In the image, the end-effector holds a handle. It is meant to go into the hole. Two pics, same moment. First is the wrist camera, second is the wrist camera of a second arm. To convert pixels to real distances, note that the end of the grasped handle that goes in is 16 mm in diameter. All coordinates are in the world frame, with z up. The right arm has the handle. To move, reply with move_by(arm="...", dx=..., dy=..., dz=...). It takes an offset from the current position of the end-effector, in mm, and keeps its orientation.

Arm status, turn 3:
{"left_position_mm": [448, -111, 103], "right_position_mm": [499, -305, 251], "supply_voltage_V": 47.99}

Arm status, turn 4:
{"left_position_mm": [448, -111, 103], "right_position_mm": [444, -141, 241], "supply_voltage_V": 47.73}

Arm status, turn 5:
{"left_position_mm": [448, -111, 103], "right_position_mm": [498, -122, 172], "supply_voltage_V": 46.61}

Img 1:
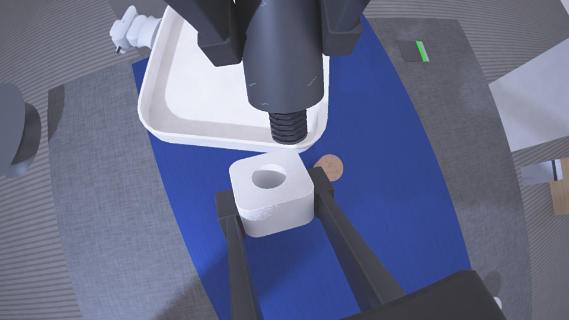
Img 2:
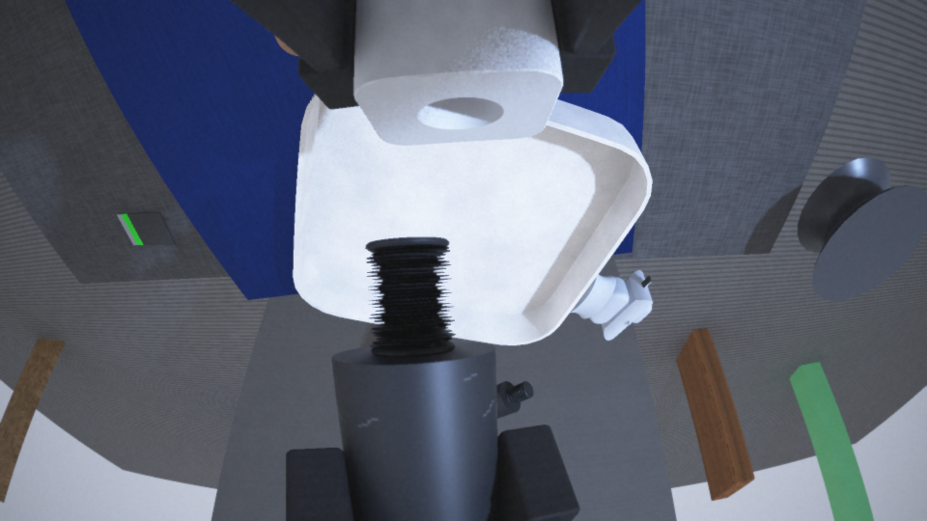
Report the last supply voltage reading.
46.61 V
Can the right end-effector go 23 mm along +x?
move_by(arm="right", dx=23, dy=0, dz=0)
